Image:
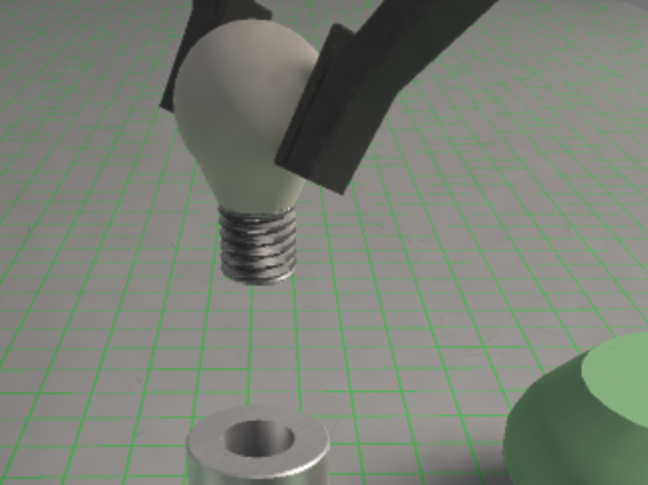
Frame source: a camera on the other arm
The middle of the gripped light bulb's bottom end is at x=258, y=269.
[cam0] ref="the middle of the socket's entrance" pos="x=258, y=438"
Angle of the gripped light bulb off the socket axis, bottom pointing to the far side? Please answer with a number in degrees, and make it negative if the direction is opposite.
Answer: 6

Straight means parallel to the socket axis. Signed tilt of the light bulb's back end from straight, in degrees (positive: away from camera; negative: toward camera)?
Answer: -6°

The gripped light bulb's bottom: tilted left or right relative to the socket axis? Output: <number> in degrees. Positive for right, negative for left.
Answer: 1
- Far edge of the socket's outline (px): x=257, y=420
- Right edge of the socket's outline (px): x=295, y=437
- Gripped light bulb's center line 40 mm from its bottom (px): x=252, y=44
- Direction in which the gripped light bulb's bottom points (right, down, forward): [-0.02, 0.82, 0.57]
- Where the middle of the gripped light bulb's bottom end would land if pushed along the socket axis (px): x=261, y=437
